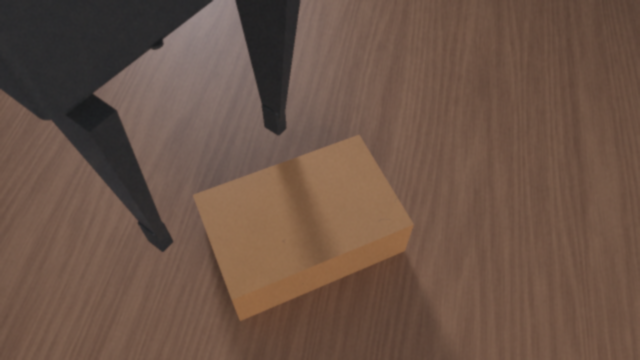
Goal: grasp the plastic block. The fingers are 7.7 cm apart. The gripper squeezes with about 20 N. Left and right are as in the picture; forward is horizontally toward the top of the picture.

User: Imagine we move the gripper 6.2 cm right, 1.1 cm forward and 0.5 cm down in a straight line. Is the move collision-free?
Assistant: No.
